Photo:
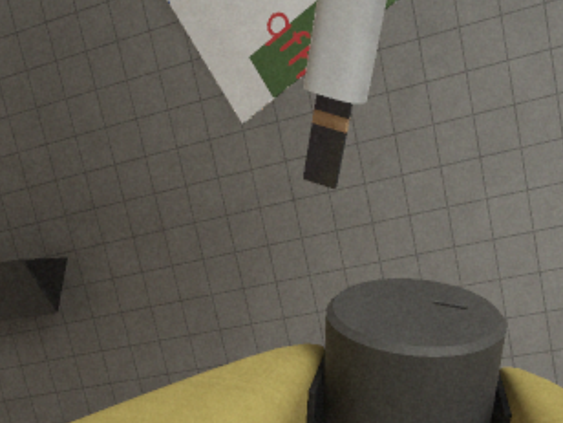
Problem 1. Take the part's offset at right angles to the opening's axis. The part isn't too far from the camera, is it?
Yes, it is.
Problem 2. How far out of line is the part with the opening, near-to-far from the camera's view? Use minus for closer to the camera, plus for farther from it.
+2 mm
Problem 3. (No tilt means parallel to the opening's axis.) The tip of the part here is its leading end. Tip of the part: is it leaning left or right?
Left.
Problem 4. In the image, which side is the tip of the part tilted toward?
Left
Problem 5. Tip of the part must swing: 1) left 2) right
2
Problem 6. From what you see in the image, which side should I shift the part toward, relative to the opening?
The right
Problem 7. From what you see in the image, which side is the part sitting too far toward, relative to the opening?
The left
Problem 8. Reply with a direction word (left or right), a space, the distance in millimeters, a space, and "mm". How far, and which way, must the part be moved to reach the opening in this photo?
right 24 mm
